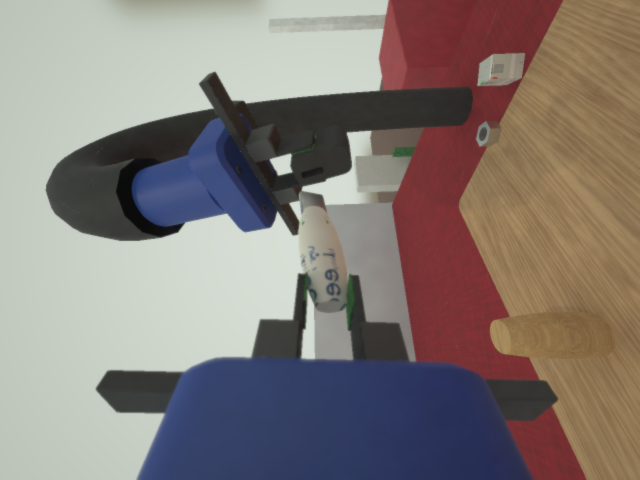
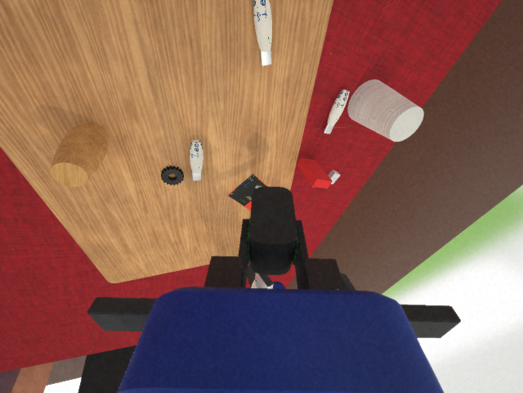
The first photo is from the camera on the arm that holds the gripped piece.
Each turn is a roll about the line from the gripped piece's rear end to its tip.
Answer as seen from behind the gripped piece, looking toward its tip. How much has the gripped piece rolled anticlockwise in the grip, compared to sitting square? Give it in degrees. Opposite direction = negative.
-16

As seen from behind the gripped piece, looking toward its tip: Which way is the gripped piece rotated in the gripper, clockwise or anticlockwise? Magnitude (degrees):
16° clockwise

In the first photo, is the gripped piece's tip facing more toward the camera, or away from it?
Away

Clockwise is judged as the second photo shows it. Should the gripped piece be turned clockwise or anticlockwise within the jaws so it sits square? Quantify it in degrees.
16° clockwise

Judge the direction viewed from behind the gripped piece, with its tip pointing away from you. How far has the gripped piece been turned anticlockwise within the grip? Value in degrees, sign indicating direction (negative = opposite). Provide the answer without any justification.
-16
